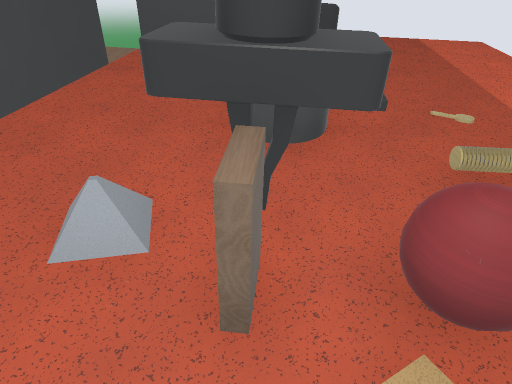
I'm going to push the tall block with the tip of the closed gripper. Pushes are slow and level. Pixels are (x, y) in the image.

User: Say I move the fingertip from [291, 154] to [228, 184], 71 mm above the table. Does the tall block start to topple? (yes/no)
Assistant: yes
